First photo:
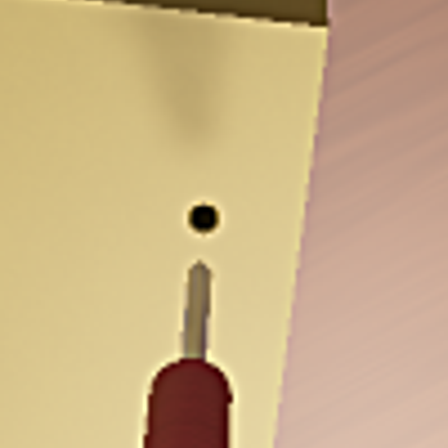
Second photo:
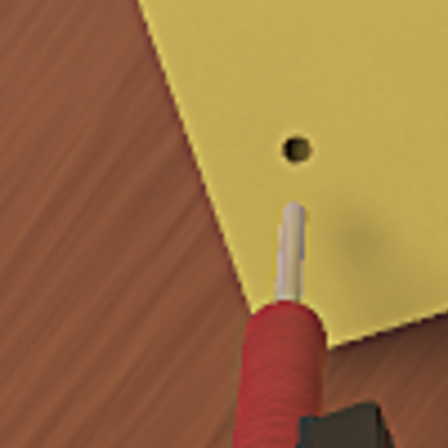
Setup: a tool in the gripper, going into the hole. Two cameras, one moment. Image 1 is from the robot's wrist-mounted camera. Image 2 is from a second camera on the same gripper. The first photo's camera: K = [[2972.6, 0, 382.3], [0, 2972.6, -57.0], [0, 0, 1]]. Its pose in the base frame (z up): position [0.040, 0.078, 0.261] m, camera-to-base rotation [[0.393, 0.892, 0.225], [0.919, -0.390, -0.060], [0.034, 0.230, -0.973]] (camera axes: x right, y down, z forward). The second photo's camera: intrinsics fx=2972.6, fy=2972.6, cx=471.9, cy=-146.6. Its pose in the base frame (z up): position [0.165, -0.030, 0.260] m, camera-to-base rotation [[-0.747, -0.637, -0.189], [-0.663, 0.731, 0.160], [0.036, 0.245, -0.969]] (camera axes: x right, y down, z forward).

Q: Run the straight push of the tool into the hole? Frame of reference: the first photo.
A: Yes. It's lined up and straight, so push it straight in.
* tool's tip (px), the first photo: [200, 262]
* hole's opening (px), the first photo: [203, 218]
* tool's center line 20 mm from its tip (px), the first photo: [193, 353]
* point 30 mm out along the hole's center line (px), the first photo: [194, 346]
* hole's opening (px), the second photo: [297, 151]
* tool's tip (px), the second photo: [294, 201]
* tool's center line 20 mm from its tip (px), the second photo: [288, 295]
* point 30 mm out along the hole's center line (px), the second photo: [289, 287]
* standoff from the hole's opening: 11.5 mm
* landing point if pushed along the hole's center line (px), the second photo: [297, 153]
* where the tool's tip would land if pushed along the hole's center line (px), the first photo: [204, 216]
